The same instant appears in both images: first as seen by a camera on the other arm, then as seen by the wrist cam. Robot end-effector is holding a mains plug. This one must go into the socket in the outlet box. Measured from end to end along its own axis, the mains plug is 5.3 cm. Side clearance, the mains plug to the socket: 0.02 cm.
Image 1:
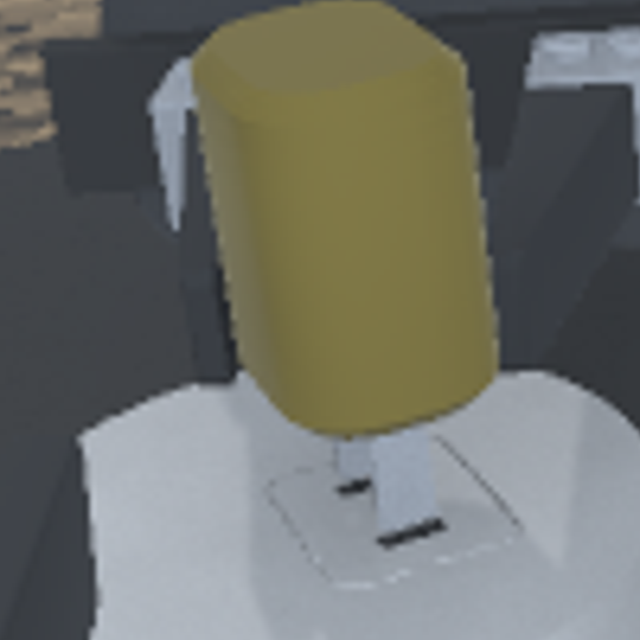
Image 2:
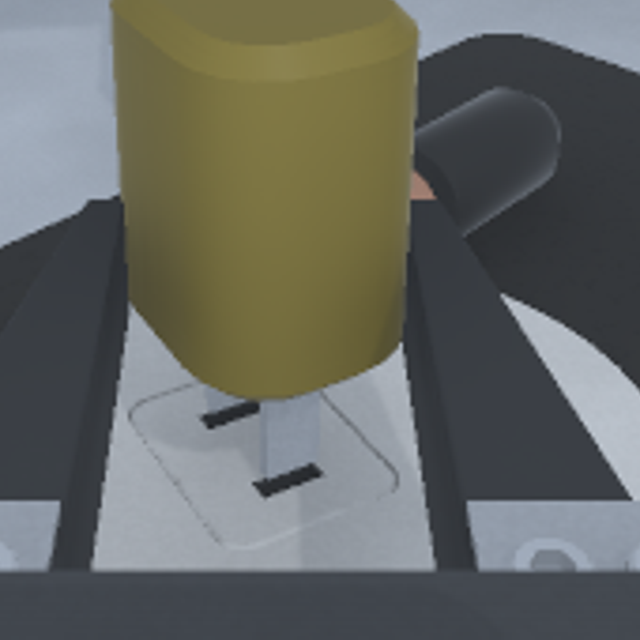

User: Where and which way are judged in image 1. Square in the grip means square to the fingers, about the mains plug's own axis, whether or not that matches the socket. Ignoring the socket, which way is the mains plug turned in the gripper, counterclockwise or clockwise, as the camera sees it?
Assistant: It's turned counterclockwise in the gripper.
